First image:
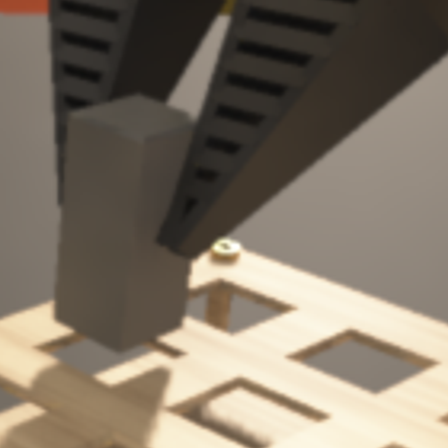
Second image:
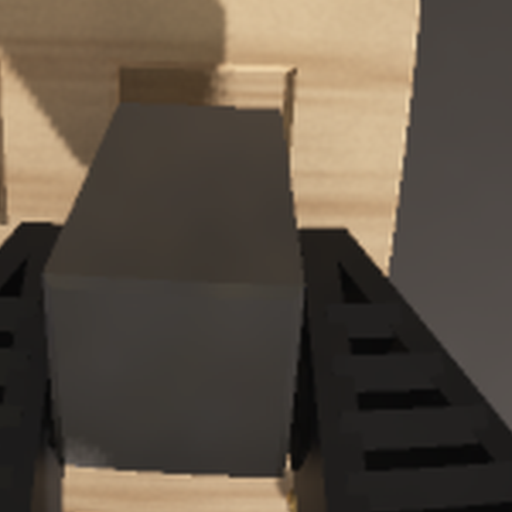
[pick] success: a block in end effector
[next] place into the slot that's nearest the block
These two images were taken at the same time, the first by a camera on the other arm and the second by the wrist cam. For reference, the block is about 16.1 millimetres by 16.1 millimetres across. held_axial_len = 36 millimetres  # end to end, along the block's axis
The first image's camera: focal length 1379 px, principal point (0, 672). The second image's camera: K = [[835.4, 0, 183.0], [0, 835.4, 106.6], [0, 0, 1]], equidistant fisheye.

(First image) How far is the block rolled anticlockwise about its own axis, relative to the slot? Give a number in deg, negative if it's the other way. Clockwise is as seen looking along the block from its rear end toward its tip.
0.7
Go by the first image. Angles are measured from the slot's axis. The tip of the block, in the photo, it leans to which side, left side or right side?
left
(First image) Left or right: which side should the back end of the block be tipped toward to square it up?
Left
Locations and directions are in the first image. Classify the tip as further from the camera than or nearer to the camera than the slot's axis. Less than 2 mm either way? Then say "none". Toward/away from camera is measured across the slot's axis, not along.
none
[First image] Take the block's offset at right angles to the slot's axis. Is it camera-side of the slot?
No.
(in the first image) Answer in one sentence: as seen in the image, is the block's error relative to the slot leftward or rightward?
Its error is rightward.
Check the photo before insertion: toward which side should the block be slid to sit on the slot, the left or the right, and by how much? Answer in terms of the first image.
The left, 0.9 mm
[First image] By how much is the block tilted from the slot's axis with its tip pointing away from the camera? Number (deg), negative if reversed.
1.8
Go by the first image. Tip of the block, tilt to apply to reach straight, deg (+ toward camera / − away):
1.8°
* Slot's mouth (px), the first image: (110, 350)
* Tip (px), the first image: (117, 326)
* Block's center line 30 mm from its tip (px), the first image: (137, 152)
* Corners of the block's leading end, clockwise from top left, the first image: (57, 323), (115, 301), (177, 330), (119, 354)
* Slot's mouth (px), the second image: (199, 151)
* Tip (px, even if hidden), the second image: (198, 177)
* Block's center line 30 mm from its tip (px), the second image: (176, 342)
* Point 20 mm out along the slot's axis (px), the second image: (198, 237)
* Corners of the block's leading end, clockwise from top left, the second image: (126, 107), (274, 112), (266, 244), (127, 238)
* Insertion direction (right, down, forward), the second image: [0.02, -0.31, 0.95]
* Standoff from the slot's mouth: 3.9 mm
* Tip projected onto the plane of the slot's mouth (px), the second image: (198, 163)
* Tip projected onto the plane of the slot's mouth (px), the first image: (116, 348)
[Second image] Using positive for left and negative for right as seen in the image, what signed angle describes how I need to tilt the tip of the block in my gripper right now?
2.6°
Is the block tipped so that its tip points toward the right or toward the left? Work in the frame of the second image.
Its tip points toward the right.
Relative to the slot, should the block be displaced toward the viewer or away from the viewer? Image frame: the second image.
Toward the viewer
